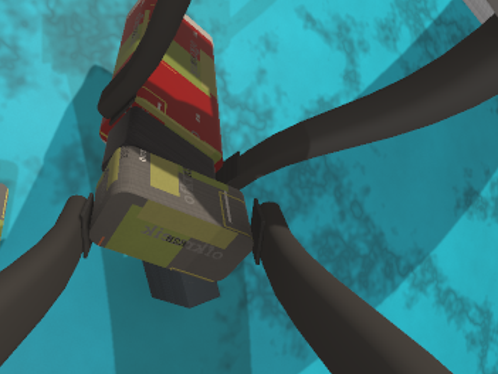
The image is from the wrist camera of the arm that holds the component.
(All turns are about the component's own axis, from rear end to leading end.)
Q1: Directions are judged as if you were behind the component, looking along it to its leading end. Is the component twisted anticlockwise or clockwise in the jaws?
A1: clockwise
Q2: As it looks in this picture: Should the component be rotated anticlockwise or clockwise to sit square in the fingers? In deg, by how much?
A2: anticlockwise, 27°
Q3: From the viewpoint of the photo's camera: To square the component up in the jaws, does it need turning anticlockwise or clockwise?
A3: anticlockwise
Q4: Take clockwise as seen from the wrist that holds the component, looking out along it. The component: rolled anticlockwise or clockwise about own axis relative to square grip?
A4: clockwise
